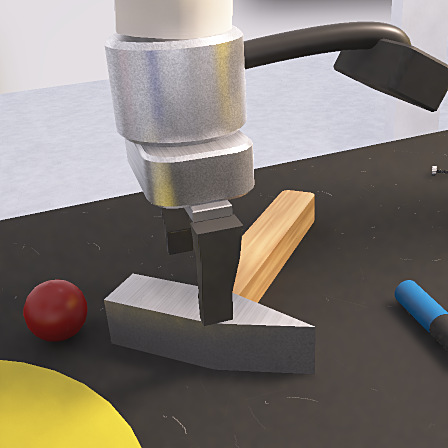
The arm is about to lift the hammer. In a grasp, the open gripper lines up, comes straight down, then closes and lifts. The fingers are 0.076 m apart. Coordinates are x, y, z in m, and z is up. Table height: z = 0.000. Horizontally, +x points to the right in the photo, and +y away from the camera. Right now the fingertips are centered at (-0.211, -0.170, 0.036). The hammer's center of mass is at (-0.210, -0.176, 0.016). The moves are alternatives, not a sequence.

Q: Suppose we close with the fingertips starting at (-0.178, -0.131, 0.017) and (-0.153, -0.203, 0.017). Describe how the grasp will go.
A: A finger hits the hammer on the way in.

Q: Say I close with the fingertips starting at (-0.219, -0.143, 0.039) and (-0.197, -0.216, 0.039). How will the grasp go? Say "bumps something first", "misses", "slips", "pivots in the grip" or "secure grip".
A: misses
